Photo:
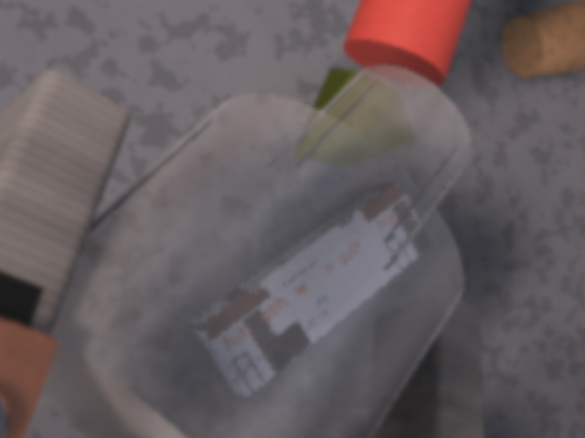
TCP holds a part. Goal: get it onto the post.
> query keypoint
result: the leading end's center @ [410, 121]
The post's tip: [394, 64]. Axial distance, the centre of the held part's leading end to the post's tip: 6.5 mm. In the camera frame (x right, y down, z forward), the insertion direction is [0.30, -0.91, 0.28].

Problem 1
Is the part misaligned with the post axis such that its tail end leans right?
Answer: No
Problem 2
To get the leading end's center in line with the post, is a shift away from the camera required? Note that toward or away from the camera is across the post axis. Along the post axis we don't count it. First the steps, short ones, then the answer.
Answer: Leading end at [410, 121], post at [394, 64]
Gap along the axis ≈ 6.5 mm
Pushed straight on, it lands at [424, 82]
Its miss has a component of 7.2 px away from the camera
Scale that way ≈ 2.05 px/mm
Offset = 7.2 / 2.05 = 3.5 mm
=> No
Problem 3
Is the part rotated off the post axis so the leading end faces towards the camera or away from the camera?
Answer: Away
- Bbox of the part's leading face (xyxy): [352, 63, 472, 174]
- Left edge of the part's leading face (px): [353, 84]
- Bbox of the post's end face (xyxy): [343, 38, 444, 87]
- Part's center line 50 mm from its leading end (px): [169, 405]
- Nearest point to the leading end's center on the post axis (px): [379, 104]
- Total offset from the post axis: 6.3 mm
